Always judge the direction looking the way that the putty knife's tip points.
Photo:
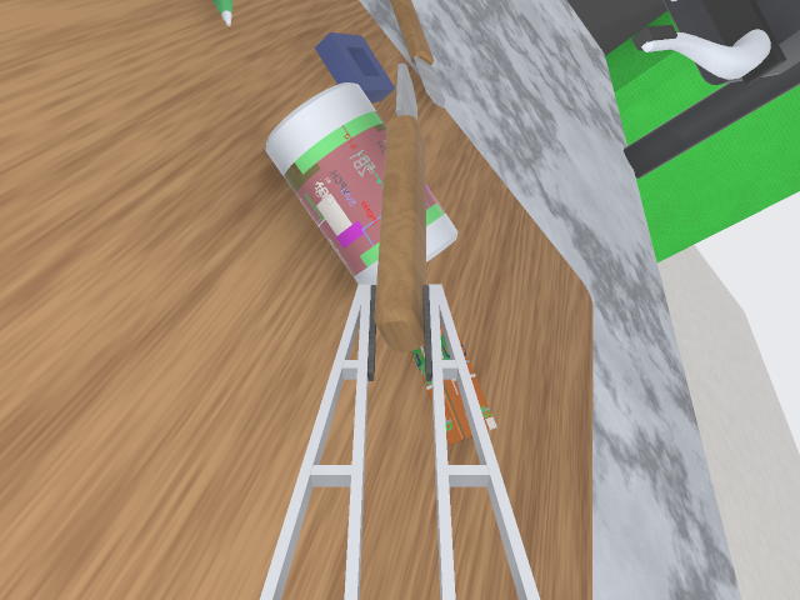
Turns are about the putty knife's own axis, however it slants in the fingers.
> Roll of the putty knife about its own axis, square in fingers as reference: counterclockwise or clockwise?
counterclockwise
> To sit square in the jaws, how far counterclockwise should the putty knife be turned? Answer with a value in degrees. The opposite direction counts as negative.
-17
